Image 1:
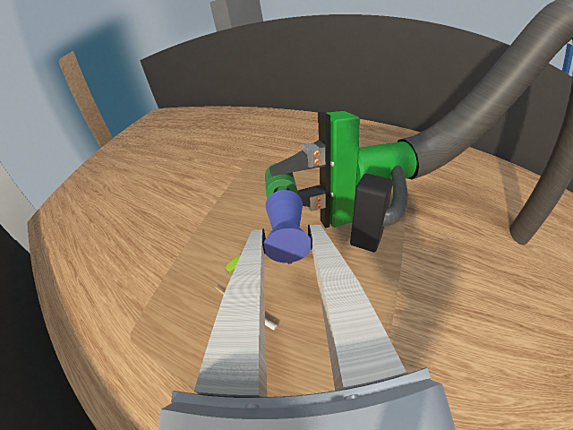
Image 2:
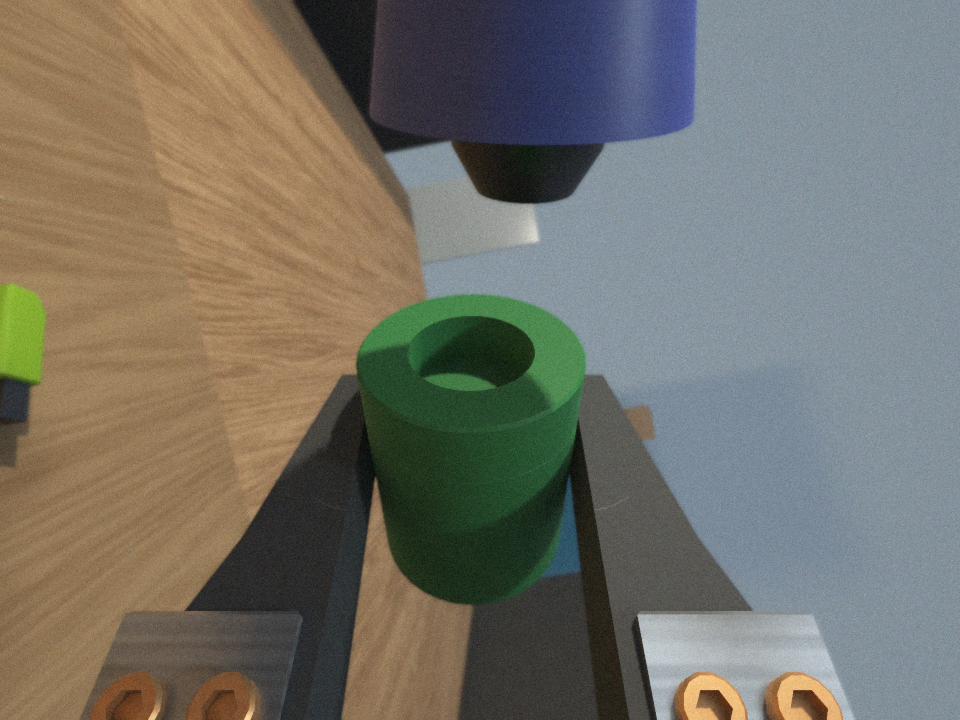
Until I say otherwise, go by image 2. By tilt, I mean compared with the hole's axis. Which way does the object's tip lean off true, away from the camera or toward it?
Toward
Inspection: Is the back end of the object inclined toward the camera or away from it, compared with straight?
The back end is inclined 2.8° away from the camera.
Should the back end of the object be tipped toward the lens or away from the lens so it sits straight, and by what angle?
Toward the lens, 2.8°
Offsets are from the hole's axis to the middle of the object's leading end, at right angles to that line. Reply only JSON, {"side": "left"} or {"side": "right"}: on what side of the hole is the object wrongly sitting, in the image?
{"side": "right"}
